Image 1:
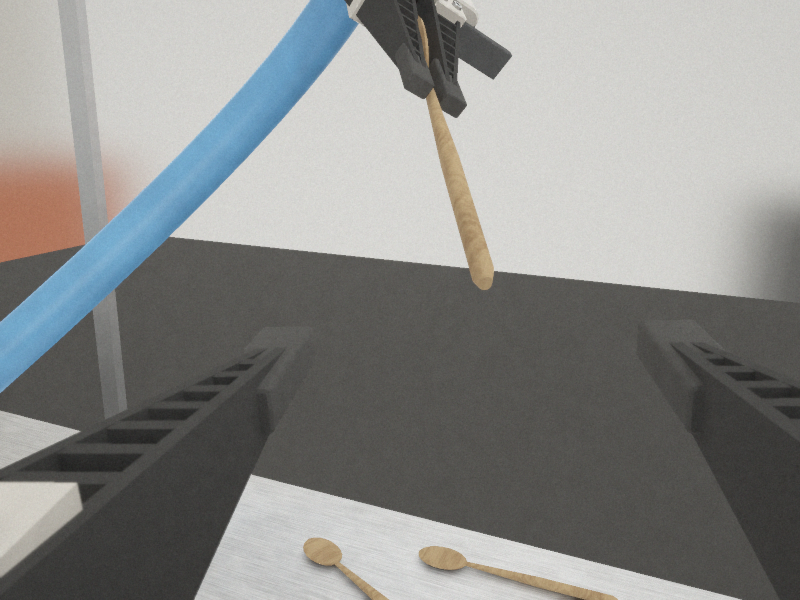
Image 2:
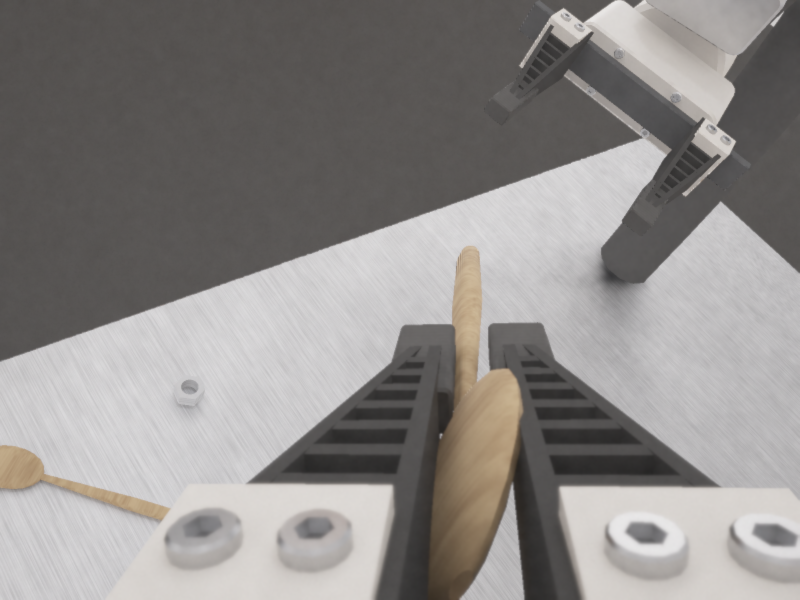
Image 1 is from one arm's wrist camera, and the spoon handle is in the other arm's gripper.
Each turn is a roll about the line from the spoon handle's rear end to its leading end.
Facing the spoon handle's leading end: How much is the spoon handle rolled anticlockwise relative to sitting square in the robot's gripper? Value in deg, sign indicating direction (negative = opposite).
30
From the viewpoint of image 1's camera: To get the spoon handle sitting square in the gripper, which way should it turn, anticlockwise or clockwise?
Clockwise
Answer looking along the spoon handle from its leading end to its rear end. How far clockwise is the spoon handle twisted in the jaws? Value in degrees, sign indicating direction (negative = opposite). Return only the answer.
-30
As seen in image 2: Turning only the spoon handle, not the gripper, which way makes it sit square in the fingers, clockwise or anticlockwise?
Anticlockwise
